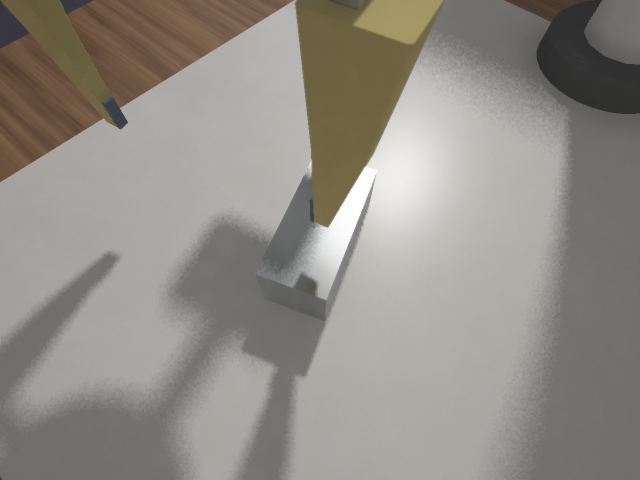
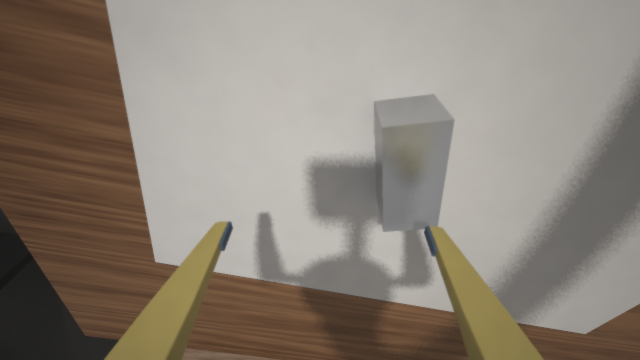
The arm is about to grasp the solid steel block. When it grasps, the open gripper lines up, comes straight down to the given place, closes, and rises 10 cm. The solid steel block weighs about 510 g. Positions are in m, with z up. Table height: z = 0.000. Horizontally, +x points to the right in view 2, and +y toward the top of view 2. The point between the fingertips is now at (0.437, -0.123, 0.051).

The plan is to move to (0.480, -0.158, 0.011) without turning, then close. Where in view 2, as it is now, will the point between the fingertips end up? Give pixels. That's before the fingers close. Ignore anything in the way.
(391, 219)

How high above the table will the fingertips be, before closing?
0.011 m

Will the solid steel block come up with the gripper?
No
